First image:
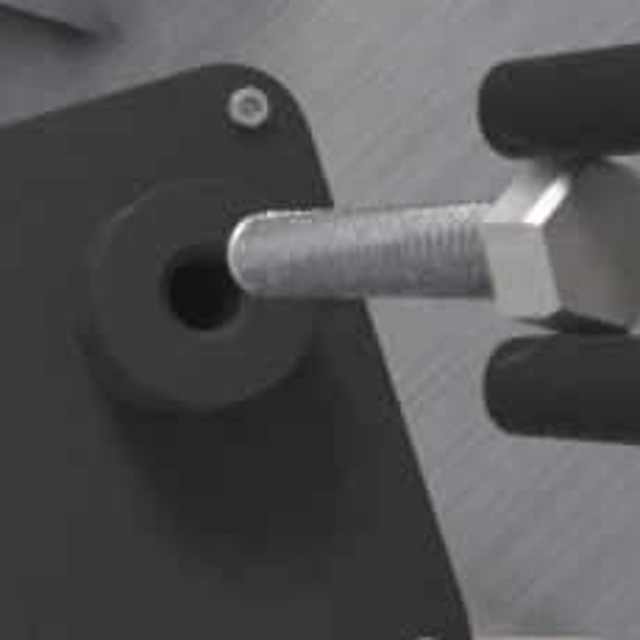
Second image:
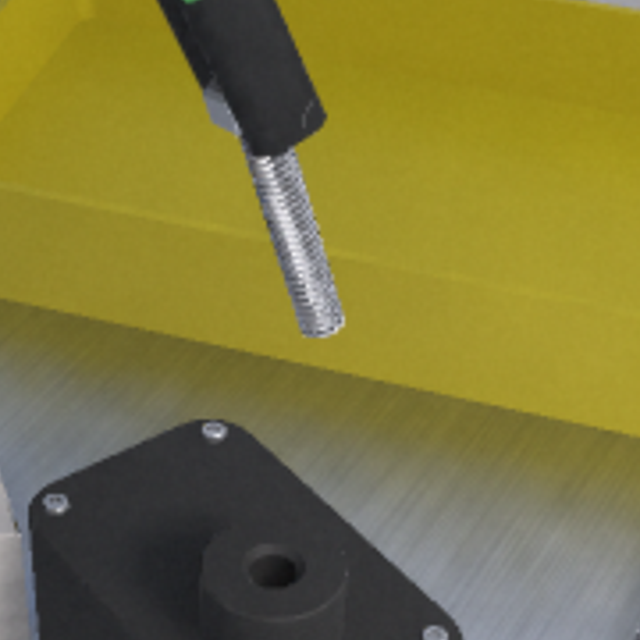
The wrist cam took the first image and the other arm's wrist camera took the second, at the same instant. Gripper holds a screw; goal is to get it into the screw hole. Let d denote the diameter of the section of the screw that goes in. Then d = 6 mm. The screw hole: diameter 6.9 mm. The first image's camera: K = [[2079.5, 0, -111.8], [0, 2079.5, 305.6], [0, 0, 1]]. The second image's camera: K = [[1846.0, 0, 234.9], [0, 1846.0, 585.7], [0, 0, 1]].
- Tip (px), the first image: (262, 254)
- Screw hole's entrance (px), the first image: (207, 292)
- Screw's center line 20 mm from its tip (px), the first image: (428, 250)
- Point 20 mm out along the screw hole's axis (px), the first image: (264, 269)
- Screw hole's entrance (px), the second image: (273, 565)
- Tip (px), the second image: (322, 324)
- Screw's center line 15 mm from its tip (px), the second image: (293, 229)
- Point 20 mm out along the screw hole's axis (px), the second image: (278, 460)
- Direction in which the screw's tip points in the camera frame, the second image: [0.27, 0.68, 0.69]
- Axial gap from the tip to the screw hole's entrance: 41 mm
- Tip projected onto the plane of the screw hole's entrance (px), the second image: (308, 552)
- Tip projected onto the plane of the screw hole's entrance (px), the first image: (146, 304)
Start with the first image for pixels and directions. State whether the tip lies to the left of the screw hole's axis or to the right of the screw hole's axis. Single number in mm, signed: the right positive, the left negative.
-6
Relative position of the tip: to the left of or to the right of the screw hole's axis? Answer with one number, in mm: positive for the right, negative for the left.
-6
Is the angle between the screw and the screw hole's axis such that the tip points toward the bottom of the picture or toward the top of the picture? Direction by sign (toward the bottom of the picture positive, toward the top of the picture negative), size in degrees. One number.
-5.2
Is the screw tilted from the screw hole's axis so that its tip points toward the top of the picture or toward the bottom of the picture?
Up
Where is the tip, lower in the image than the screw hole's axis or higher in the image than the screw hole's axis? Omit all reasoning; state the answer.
Lower
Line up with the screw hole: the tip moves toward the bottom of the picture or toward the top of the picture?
Up
